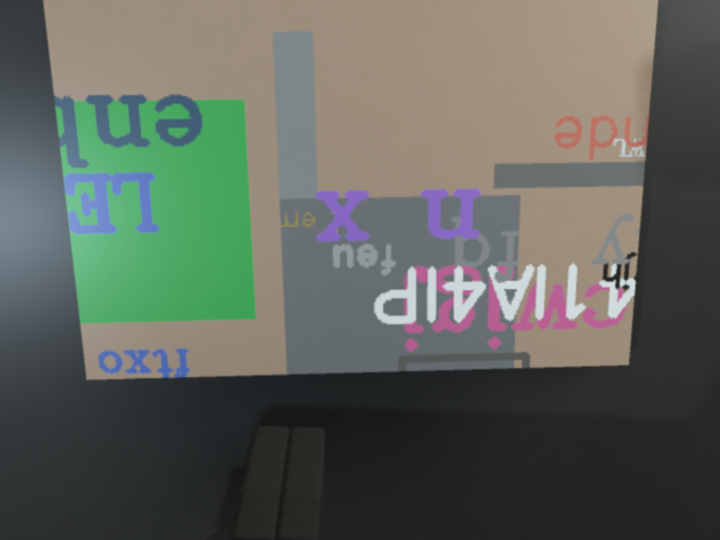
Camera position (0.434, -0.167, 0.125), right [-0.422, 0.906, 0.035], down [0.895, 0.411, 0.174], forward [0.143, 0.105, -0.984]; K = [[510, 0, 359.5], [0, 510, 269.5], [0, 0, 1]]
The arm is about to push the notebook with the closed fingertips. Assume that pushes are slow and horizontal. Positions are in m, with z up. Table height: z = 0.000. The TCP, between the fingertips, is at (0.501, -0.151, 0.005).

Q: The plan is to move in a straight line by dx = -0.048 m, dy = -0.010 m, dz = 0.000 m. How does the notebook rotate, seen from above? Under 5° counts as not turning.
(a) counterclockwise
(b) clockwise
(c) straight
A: c
